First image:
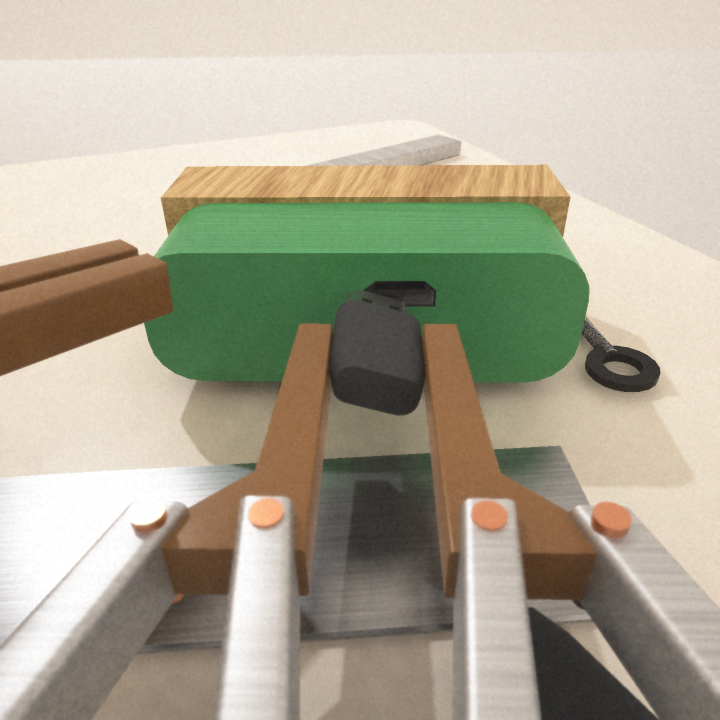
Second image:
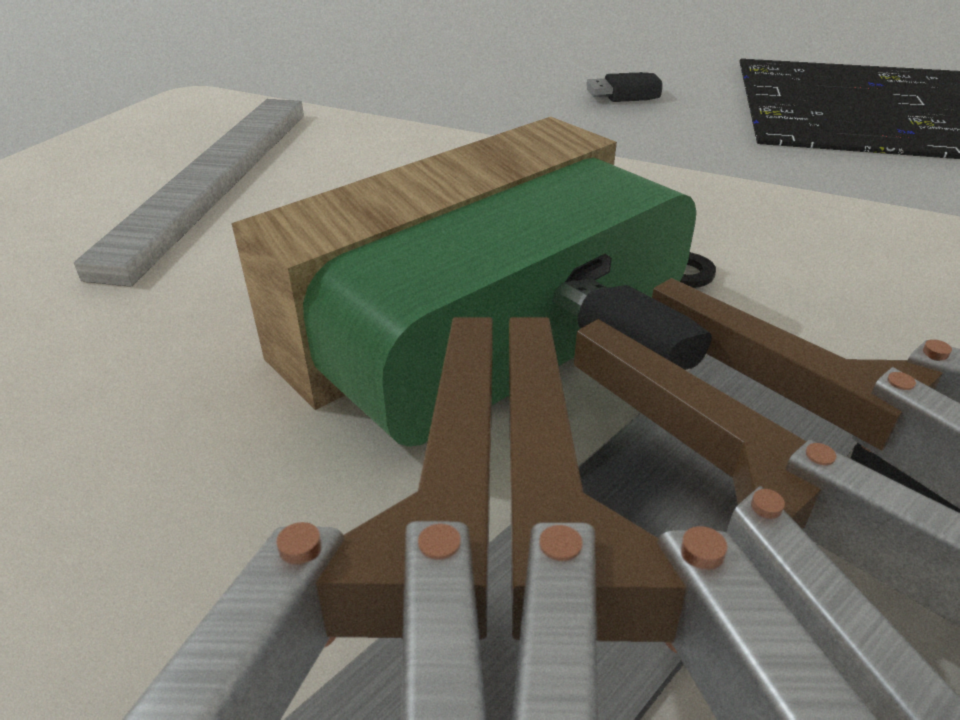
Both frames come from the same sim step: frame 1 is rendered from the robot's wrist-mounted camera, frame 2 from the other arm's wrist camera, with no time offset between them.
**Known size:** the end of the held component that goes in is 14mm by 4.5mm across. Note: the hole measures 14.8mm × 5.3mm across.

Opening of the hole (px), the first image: (399, 293)
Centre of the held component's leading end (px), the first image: (377, 303)
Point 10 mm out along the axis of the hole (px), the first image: (401, 316)
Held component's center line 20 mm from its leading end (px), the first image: (377, 353)
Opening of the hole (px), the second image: (588, 272)
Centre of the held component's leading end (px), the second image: (573, 288)
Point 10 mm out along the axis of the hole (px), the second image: (621, 290)
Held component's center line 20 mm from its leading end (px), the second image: (642, 327)
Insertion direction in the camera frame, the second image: [-0.65, -0.47, 0.60]
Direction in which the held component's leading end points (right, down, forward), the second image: [-0.65, -0.47, 0.60]
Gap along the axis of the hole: 0.2 mm
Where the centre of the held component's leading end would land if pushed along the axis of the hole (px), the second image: (573, 288)
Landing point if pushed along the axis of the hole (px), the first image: (377, 303)
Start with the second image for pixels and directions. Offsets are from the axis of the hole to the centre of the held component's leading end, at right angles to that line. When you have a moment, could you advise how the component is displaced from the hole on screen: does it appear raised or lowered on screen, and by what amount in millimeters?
Lowered, 4.8 mm
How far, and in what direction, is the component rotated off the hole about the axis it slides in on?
17 degrees clockwise
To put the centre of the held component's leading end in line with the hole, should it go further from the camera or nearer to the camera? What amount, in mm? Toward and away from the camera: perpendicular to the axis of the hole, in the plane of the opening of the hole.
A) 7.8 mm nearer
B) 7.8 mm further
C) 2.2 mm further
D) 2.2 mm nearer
C
